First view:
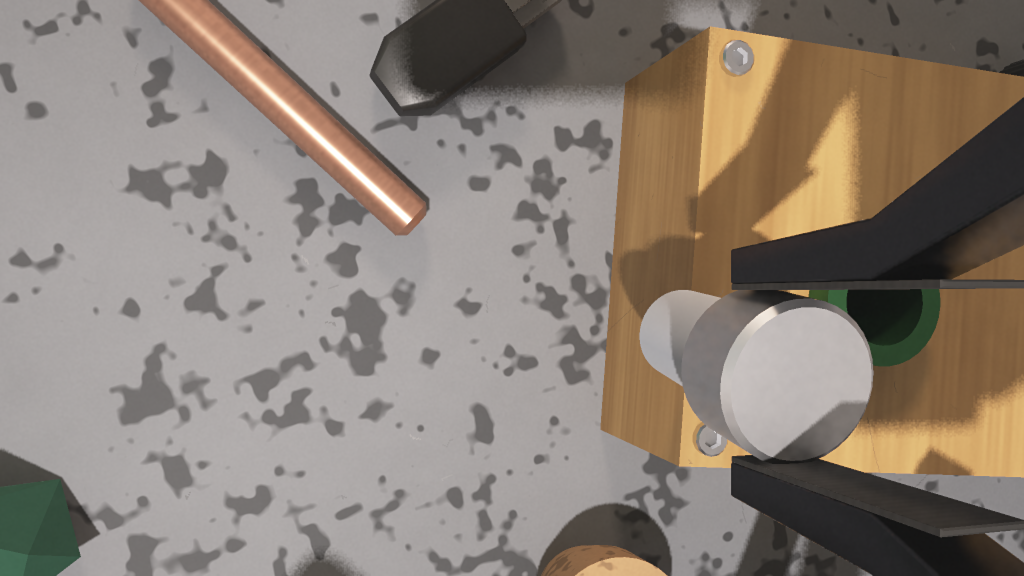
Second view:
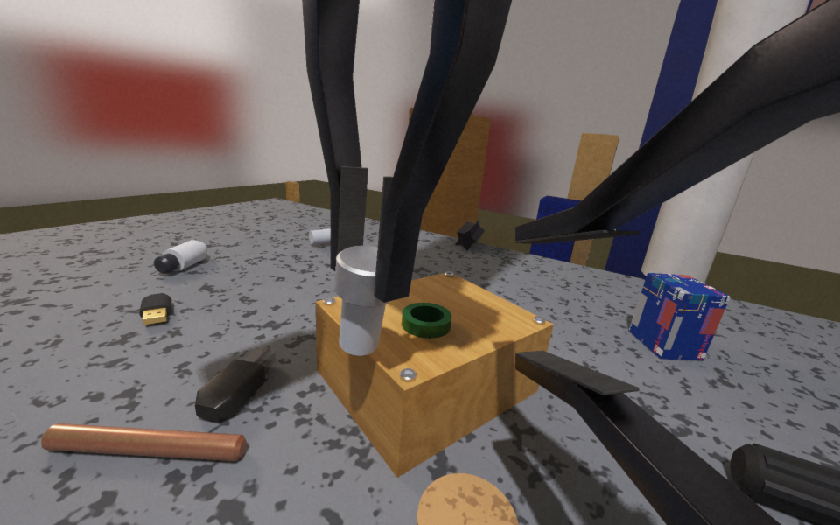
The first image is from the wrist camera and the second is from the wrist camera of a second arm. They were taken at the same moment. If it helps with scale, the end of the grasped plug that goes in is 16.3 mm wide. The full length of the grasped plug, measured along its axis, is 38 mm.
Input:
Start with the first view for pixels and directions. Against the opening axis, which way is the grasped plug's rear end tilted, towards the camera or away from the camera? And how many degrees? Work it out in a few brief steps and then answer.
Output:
Tip at (680, 333)
30 mm back along its center line: (772, 372)
If it were straight, that would be at (771, 343)
The difference has a component of 2.6 px away from the camera
At about 6.42 px/mm, that's 2.6 / 6.42 = 0.4 mm
Its rear end leans asin(0.4 / 30) = 1° that way, so its tip points towards the camera
Answer: 1° away
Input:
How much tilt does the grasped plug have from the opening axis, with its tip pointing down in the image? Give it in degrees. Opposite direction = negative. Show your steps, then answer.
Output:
Tip at (680, 333)
30 mm back along its center line: (772, 372)
If it were straight, that would be at (771, 343)
The difference has a component of 29.1 px down in the image
At about 7.13 px/mm, that's 29.1 / 7.13 = 4.1 mm
Its rear end leans asin(4.1 / 30) = 8° that way, so its tip points up in the image
Answer: -8
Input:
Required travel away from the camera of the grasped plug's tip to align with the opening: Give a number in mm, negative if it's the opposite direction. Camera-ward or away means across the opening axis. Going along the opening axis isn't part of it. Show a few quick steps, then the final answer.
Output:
The first view: tip at (680, 333), opening at (885, 301)
The second view: tip at (358, 342), opening at (427, 313)
Let g be the gap along the axis, d the offset away from the first view's camera, and s the offset downward in the first view
s ≈ 7.5 mm
In the first view it looks -32.5 mm out along the axis: 0.6 g + 0.8 d - 0.03 s = -32.5
In the second view it looks -14.1 mm out along the axis: 0.88 g + 0.32 d - 0.34 s = -14.1
Solving: g = 2.1 mm, d = -41.9 mm
Answer: 41.9
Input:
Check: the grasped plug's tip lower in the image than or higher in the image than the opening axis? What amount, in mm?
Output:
7.5 mm lower
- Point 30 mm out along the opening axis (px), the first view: (1013, 303)
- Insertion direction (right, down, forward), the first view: [-0.23, 0.00, 0.97]
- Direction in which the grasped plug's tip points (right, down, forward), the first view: [-0.23, -0.14, 0.96]
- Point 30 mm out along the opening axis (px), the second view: (432, 255)
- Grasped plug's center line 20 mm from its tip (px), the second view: (364, 300)
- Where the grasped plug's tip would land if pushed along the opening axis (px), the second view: (358, 347)
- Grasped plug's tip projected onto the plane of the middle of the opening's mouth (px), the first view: (675, 332)
